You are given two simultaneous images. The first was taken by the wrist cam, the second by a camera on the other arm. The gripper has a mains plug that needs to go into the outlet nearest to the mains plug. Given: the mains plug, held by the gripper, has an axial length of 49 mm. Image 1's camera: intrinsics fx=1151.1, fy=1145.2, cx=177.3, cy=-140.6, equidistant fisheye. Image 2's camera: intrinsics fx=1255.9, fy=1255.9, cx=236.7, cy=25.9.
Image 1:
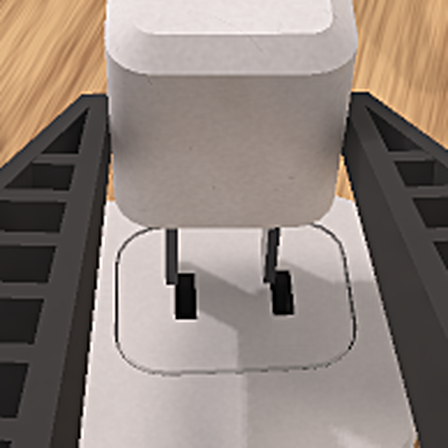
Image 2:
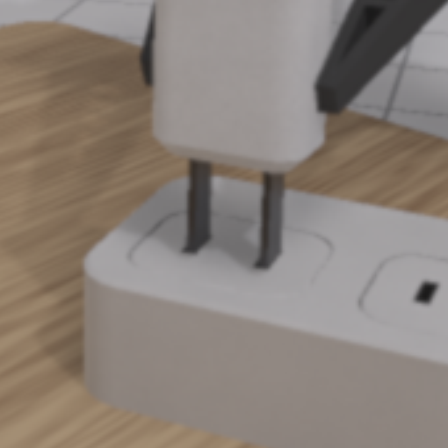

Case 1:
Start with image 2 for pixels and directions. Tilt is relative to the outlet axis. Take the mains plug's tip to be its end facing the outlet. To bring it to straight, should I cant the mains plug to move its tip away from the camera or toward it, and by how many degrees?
Tip away from the camera, 3.0°
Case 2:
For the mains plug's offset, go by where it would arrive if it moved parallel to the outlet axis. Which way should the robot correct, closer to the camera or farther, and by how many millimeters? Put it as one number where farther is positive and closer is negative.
+4 mm
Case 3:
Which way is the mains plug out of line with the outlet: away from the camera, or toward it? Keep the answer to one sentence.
It is out of line toward the camera.
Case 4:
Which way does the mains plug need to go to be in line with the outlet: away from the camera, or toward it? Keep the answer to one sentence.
It needs to go away from the camera.
